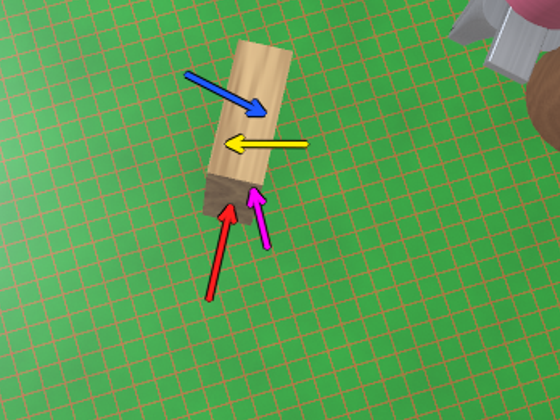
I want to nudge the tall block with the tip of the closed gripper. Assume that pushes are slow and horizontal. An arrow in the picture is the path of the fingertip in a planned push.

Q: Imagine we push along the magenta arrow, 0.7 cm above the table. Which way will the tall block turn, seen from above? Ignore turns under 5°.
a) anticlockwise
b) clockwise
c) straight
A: b
